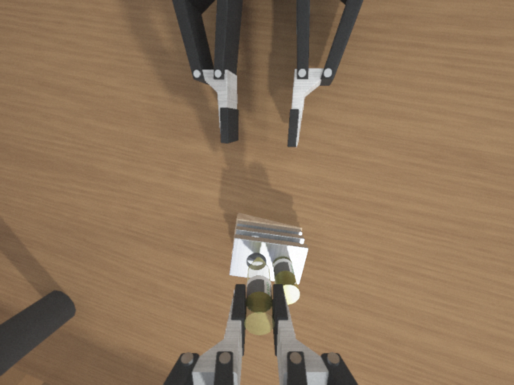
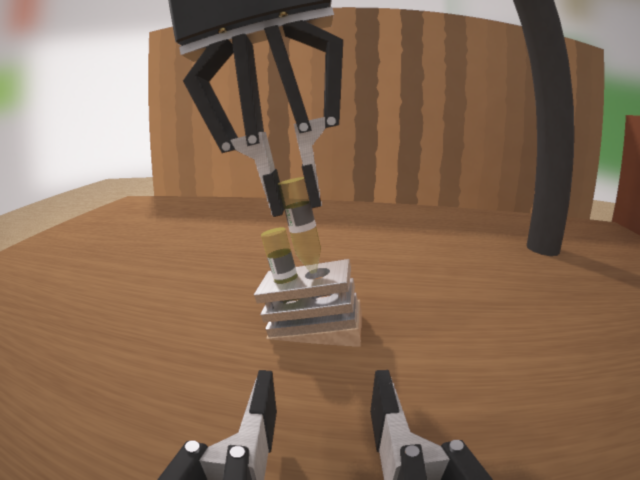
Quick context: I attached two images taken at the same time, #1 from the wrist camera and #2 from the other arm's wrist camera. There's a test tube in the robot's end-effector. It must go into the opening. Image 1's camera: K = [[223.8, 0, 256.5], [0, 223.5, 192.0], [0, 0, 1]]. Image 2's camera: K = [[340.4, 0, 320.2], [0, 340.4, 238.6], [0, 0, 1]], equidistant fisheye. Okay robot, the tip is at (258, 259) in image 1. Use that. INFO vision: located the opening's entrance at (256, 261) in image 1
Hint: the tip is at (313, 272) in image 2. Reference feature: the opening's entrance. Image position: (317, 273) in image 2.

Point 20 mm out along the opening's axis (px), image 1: (256, 278)
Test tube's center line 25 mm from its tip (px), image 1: (258, 280)
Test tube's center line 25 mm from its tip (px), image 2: (304, 235)
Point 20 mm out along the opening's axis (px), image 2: (310, 244)
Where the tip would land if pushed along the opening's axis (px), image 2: (314, 277)
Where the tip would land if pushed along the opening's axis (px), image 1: (258, 256)
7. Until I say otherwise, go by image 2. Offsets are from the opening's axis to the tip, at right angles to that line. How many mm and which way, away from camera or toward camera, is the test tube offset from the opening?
5 mm toward the camera.
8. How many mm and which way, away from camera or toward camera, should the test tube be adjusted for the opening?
5 mm away from the camera.
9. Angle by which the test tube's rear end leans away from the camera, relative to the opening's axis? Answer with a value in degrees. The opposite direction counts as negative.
0
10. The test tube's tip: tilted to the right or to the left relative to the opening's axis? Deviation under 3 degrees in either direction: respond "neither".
neither
